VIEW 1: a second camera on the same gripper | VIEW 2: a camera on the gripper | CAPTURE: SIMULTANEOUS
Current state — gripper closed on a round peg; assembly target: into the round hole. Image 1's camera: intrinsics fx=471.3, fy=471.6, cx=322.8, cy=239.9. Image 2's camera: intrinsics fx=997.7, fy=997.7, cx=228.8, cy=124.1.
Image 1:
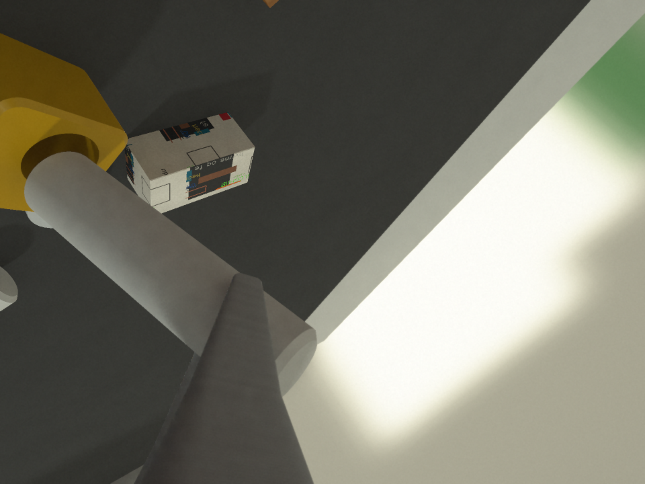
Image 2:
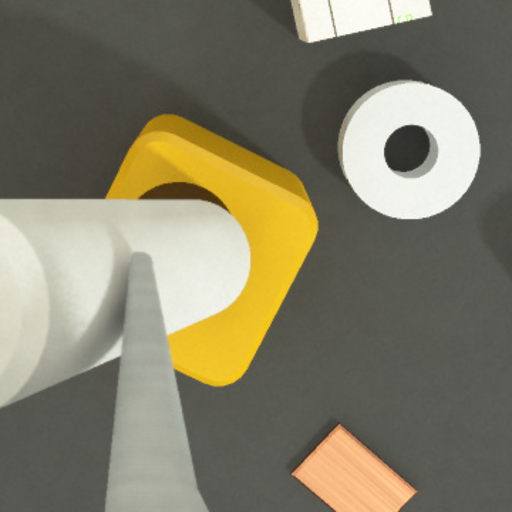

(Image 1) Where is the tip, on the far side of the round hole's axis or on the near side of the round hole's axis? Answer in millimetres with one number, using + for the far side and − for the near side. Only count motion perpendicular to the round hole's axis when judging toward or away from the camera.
+2.3
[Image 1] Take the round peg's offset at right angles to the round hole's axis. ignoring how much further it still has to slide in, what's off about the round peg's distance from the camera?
it's too far
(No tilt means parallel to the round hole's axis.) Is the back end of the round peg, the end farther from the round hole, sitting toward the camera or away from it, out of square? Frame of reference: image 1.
Toward the camera
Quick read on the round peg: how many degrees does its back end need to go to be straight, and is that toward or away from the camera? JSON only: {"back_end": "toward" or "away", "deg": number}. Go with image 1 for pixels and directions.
{"back_end": "away", "deg": 9}
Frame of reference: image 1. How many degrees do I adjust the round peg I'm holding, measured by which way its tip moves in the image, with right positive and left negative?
15°
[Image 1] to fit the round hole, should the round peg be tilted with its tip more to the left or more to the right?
right
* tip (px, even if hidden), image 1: (58, 181)
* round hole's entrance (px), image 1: (61, 161)
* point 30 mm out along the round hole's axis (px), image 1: (102, 233)
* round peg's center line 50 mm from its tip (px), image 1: (166, 269)
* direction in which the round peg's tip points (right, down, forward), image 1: [-0.78, -0.52, 0.34]
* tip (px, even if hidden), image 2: (196, 257)
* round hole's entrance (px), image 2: (178, 238)
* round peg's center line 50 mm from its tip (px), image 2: (102, 277)
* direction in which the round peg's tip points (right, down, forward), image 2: [0.24, 0.07, 0.97]
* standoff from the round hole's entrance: 4.8 mm
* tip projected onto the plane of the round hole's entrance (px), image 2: (196, 251)
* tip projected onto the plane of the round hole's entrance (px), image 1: (52, 170)
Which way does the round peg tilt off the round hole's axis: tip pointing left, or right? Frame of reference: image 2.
right
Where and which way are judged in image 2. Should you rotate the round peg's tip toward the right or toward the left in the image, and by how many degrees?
Toward the left, 14°
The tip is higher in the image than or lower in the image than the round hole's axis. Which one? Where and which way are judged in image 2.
lower
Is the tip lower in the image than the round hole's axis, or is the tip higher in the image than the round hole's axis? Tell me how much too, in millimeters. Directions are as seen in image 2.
lower, 2.6 mm
